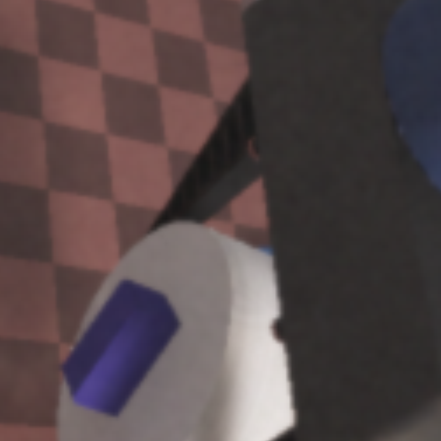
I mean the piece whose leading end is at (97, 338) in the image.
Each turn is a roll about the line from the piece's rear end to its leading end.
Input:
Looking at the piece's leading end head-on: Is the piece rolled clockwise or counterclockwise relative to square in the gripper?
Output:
counterclockwise

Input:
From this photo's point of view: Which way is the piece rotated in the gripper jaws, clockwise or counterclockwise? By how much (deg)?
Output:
31° counterclockwise

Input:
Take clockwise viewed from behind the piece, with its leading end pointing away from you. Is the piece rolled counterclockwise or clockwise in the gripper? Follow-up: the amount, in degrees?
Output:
31° clockwise
